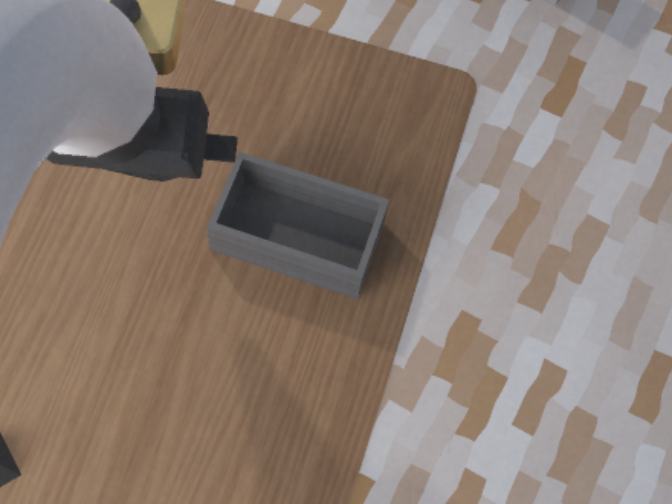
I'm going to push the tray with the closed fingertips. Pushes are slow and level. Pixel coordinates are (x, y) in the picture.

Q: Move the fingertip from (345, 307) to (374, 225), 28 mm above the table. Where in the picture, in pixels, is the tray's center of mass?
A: (297, 227)

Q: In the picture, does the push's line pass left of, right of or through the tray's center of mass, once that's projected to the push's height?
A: Right of it

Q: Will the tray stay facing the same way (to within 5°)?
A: No.
